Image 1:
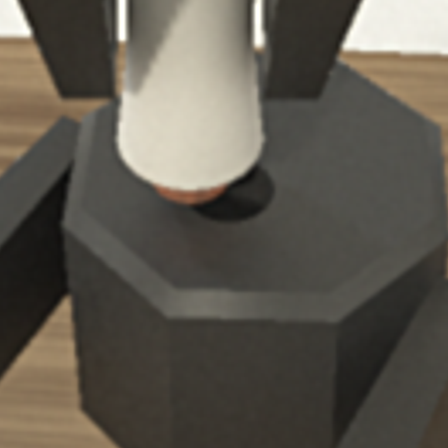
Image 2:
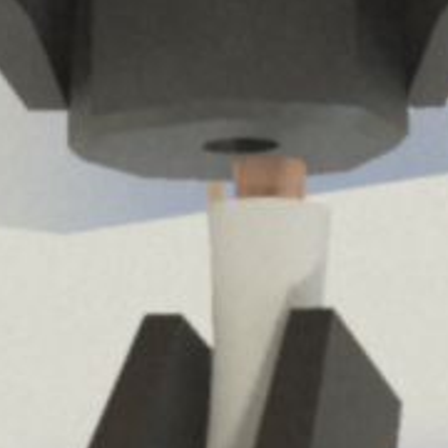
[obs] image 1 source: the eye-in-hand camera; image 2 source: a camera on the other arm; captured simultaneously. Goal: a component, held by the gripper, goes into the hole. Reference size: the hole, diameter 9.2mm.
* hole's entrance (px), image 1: [229, 189]
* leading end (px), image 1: [190, 174]
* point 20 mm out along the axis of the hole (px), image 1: [227, 35]
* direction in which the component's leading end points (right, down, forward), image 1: [-0.02, 0.80, 0.60]
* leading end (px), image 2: [269, 162]
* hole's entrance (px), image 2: [241, 146]
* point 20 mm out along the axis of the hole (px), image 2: [244, 325]
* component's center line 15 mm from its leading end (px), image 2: [268, 298]
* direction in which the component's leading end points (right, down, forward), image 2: [0.02, -0.94, 0.34]
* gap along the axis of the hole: 2.4 mm
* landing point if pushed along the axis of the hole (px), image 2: [269, 141]
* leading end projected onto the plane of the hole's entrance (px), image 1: [190, 192]
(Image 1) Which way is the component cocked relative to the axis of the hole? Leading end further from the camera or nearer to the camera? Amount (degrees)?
further, 2°
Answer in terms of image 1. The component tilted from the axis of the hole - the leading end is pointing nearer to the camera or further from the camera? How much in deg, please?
further, 2°
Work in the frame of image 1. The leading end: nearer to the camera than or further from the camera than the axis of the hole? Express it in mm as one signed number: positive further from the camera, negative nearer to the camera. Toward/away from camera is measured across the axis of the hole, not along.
-0.3
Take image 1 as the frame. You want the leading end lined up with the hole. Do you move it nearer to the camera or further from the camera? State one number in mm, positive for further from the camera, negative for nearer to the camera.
+0.3
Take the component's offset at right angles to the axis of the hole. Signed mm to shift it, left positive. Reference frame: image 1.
-3.9 mm
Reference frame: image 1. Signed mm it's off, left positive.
3.9 mm
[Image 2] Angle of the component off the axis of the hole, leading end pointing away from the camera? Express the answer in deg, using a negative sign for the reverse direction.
+1
